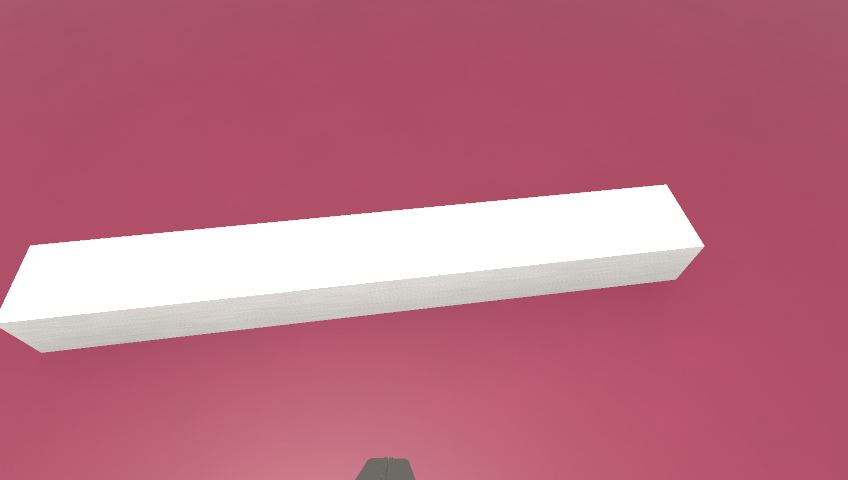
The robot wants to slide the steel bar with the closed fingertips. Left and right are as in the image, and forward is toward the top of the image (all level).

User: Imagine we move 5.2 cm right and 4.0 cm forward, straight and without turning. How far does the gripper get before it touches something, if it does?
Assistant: All the way

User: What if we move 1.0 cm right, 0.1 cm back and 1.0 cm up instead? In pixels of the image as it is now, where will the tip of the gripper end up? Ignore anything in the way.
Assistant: (421, 459)

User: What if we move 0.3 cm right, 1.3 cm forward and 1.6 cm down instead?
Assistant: (400, 432)

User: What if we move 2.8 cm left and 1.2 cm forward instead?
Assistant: (305, 422)

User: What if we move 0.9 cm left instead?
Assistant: (361, 464)
